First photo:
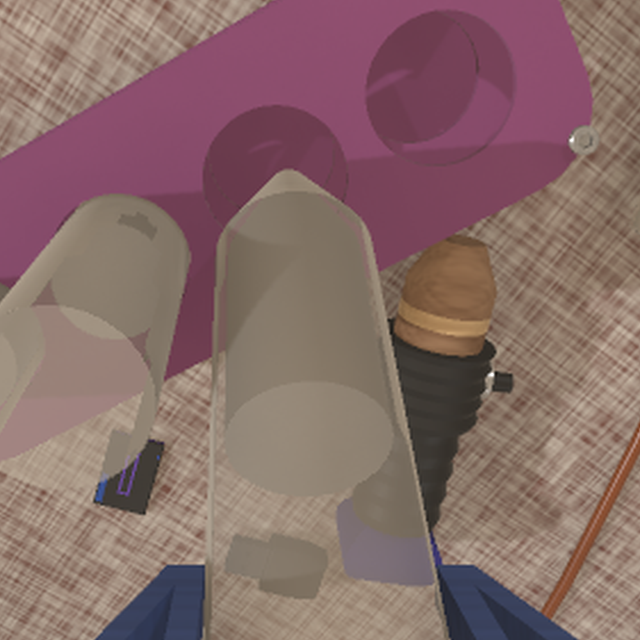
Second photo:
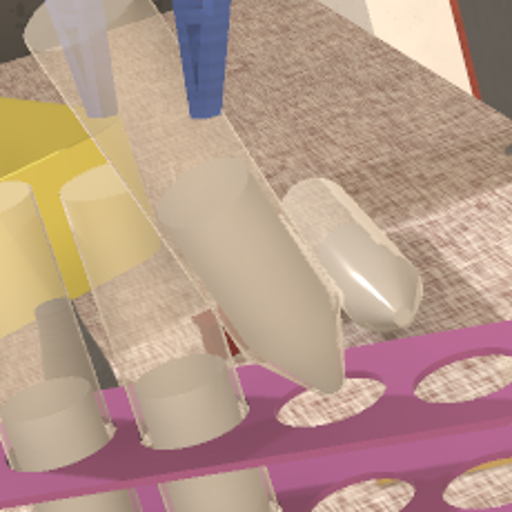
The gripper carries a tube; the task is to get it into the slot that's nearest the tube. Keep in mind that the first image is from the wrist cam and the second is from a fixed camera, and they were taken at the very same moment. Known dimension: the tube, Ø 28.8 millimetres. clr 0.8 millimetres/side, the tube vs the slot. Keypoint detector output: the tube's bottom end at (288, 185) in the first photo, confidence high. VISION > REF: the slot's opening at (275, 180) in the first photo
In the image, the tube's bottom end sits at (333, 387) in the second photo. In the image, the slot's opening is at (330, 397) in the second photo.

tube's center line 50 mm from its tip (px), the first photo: (301, 346)
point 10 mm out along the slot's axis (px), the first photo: (276, 189)
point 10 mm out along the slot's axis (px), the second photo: (320, 364)
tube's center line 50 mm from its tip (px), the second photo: (244, 253)
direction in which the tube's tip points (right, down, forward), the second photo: [0.37, 0.69, 0.62]
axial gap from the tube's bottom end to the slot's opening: 3 mm
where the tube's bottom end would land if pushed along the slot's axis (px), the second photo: (337, 399)
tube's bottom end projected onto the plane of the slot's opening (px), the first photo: (287, 181)
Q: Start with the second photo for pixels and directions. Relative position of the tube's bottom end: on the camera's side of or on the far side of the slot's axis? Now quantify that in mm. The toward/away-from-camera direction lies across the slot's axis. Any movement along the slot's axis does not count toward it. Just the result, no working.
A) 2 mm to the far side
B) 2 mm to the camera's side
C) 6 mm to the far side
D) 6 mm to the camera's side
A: B
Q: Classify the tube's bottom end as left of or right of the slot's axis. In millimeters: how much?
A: right, 2 mm
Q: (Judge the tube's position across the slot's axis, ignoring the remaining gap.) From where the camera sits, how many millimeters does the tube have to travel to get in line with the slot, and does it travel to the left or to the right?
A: 2 mm, to the left
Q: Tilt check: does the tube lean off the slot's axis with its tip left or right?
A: right
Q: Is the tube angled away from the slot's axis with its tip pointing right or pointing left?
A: right
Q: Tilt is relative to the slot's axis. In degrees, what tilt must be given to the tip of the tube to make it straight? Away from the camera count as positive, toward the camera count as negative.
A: -14.7°
